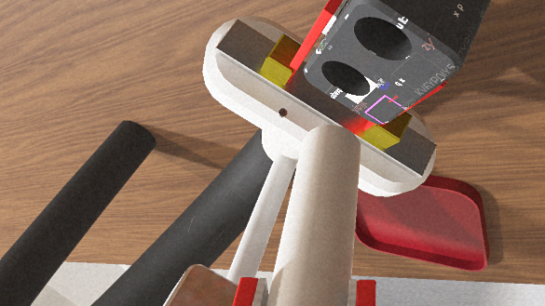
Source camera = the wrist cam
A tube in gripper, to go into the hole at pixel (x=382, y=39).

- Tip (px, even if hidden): (331, 146)
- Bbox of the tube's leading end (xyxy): [305, 125, 358, 166]
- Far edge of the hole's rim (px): (374, 54)
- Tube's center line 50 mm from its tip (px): (312, 278)
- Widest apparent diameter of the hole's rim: 63 px
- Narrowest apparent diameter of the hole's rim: 35 px
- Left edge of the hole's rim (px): (354, 24)
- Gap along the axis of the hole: 35 mm
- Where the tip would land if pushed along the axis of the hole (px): (376, 65)

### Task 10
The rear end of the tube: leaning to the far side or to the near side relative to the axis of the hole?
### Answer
Near side

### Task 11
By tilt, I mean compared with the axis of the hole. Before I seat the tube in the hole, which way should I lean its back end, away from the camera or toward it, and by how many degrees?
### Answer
Away from the camera, by 30.7 degrees.

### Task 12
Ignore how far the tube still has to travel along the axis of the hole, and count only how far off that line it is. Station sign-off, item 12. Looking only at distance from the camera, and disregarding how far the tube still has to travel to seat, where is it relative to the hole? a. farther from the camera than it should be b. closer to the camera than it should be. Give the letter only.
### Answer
a

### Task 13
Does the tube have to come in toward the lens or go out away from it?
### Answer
in

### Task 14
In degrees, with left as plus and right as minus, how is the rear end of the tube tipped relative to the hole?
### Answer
-12.8°

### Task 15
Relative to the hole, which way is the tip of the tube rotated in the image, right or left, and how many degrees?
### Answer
Left, 12.8 degrees
